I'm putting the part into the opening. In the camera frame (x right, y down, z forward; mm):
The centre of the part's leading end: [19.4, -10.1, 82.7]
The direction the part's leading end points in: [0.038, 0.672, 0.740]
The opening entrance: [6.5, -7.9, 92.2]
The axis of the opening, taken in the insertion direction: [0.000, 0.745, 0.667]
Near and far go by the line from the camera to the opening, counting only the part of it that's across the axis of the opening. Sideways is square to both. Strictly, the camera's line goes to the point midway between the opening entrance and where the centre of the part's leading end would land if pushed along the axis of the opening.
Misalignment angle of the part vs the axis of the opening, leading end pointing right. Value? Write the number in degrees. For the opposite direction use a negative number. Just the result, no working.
1
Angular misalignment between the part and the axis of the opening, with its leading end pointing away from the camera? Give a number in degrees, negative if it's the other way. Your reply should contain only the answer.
6
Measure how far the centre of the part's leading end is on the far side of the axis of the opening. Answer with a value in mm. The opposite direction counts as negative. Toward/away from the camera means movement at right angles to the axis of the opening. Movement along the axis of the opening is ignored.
-3.2
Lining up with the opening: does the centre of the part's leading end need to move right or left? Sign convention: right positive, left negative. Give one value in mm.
-13.6
